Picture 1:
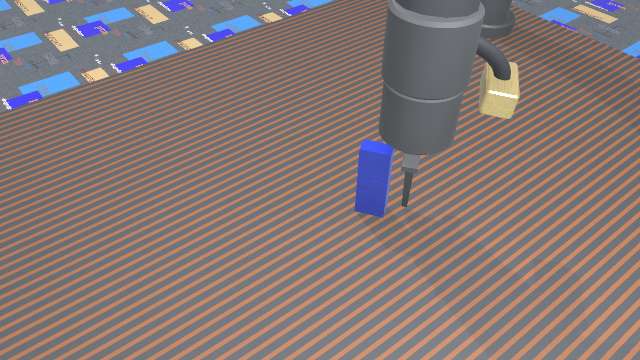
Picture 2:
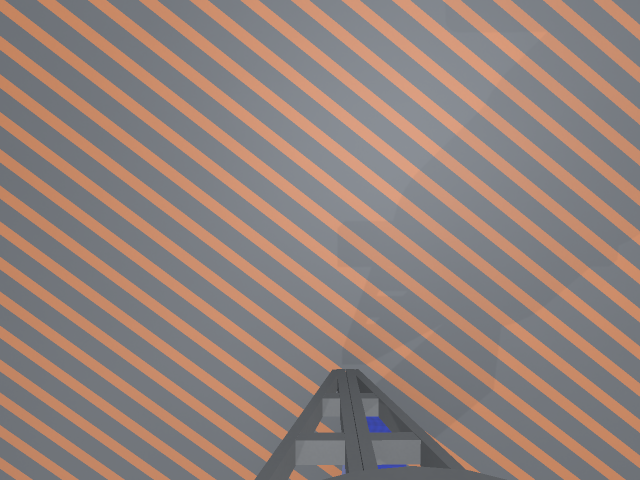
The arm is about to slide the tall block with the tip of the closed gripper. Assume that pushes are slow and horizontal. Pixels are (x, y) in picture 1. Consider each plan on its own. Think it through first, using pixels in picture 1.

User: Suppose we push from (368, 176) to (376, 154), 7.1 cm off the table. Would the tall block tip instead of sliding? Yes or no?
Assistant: Center of mass: (373, 179)
The push is 7.1 cm up, and the edge of the base is 0.8 cm past the center of mass.
Tipping takes table friction over about 0.1, and most tables have more.
Answer: Yes

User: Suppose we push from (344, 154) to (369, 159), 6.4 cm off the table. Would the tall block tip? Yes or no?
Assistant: Center of mass: (373, 179)
The push is 6.4 cm up, and the edge of the base is 1.5 cm past the center of mass.
Tipping takes table friction over about 0.2, and most tables have more.
Answer: Yes
